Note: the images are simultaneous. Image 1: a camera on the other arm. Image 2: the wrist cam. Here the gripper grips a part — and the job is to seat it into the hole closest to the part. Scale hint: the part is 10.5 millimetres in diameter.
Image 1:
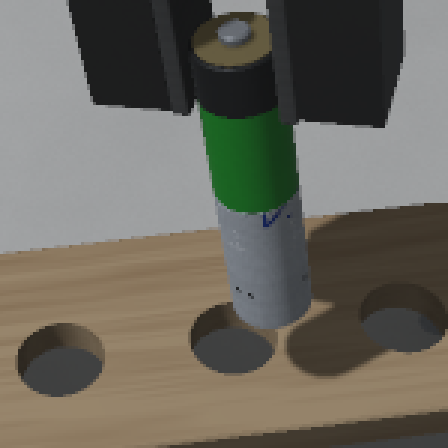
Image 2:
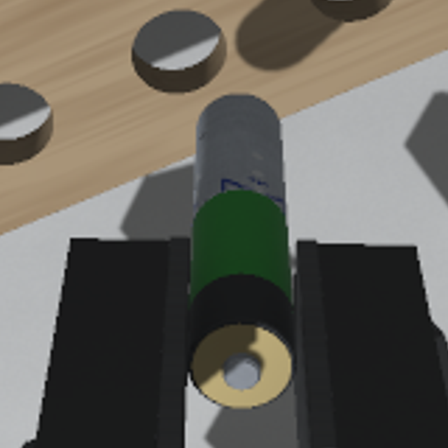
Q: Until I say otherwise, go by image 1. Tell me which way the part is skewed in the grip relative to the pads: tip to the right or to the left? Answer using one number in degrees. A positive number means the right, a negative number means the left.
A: 0
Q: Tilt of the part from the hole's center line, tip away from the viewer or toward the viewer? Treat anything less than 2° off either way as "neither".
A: Toward
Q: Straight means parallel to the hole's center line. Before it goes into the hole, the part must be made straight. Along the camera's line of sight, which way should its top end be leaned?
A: Toward the camera
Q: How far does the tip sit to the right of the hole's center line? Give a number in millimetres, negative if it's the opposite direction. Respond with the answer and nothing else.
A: 5
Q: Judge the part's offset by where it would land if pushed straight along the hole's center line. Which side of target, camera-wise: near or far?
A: Near.
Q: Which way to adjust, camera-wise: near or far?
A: Far.
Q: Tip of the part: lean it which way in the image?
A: Left
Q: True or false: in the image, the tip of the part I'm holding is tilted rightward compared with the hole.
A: True
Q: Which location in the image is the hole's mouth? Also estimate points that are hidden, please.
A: (233,337)
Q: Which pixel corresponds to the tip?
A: (272,299)
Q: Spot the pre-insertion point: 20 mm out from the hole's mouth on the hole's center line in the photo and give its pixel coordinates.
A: (233,250)
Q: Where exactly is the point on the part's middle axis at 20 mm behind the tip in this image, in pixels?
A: (257,192)
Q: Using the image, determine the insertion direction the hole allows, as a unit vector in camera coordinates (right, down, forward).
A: [0.03, 0.67, 0.74]
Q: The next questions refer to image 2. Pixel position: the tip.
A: (238,129)
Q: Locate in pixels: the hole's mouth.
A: (179,52)
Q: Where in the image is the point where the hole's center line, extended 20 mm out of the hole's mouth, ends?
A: (195,136)
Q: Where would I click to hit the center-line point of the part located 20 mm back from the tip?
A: (239,222)
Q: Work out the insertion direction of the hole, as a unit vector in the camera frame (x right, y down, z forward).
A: [-0.13, -0.37, 0.92]
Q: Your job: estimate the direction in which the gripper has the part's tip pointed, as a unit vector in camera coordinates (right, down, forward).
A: [0.00, -0.32, 0.95]
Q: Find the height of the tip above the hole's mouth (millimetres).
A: 15
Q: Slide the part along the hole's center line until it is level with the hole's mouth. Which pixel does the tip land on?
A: (223,68)
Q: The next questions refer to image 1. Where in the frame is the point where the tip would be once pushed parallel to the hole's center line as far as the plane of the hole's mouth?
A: (269,362)
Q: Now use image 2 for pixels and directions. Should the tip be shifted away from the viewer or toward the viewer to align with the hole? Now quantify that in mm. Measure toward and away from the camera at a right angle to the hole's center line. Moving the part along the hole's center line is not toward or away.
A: 4 mm toward
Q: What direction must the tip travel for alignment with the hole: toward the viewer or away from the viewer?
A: Toward
